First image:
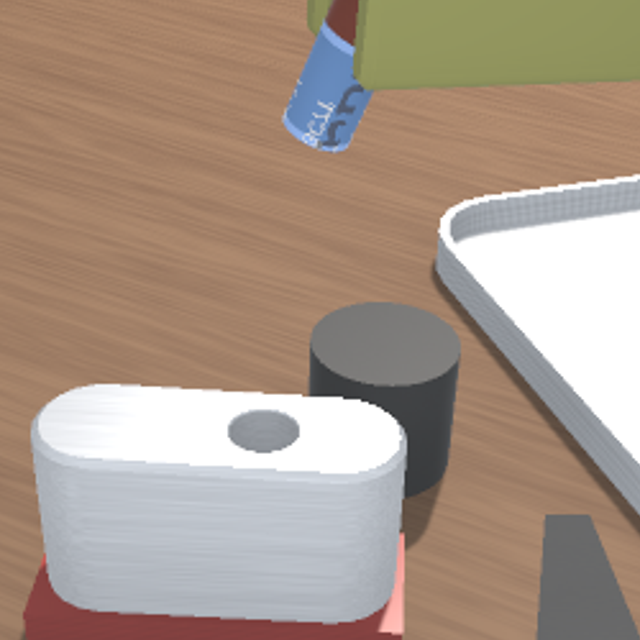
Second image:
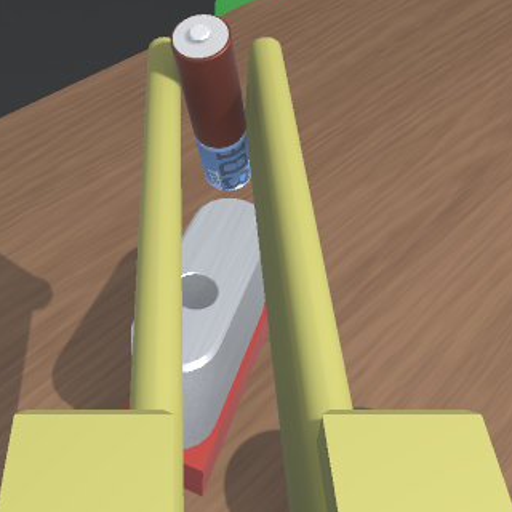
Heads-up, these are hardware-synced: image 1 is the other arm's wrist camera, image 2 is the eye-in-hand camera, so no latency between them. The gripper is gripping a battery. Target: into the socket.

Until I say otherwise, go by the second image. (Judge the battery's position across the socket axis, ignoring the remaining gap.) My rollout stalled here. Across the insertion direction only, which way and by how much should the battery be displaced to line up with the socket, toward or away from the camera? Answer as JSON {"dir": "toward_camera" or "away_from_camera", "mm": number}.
{"dir": "away_from_camera", "mm": 9}
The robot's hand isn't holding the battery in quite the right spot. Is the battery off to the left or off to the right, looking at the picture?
It's off to the right.
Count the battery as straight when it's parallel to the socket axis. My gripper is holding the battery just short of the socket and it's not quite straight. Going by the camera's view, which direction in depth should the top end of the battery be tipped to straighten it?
Away from the camera
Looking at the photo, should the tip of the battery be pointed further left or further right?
It should be pointed further left.
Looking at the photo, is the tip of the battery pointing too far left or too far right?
It's pointing too far right.
